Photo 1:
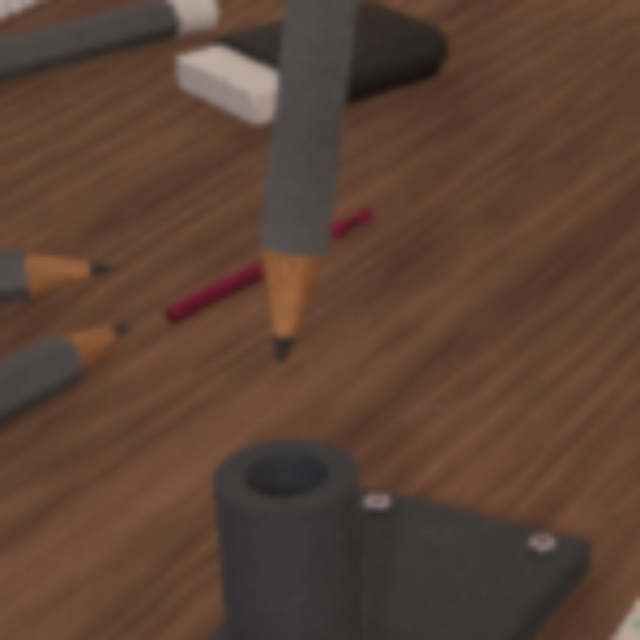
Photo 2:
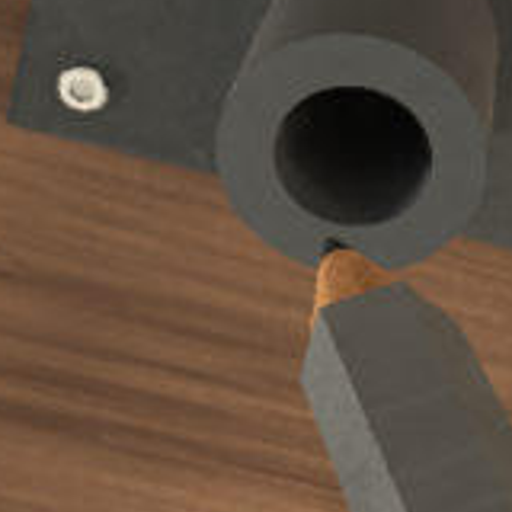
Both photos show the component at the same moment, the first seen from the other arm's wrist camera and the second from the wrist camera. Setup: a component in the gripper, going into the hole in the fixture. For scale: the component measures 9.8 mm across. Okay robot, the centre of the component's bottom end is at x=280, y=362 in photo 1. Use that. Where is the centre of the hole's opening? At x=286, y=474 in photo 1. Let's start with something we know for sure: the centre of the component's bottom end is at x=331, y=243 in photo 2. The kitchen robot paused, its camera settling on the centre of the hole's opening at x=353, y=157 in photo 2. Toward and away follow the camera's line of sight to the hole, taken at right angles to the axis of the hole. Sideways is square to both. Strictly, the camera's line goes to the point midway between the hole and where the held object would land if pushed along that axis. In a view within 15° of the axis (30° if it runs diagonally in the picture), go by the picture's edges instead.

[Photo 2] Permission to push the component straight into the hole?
No. Swing the component's tail end 16.6° to the left, pivoting on its leading end. Then push it straight in.
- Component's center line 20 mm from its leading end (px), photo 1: x=298, y=208
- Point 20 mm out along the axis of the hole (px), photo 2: x=326, y=259
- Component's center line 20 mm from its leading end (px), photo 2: x=399, y=391
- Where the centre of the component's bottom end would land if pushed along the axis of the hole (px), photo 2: x=353, y=160
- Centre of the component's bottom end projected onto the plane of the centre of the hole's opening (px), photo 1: x=288, y=474
